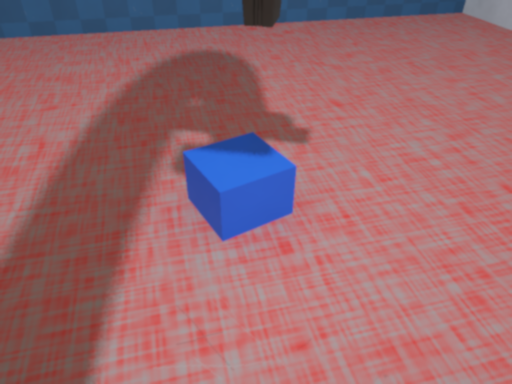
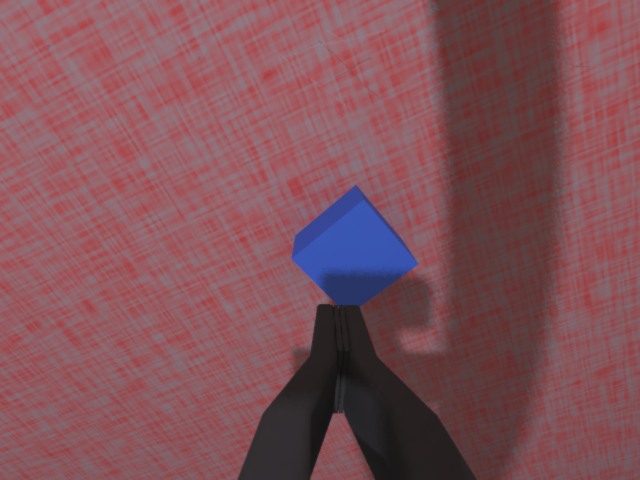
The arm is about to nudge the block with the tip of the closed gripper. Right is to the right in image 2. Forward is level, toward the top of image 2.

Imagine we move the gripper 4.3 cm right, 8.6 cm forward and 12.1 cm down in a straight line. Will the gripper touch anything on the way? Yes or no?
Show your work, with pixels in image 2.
Path of the gripper's tip: (336, 333) to (399, 84)
Height above the table: 13.7 cm to 1.6 cm
Nothing is in the way.
Answer: No
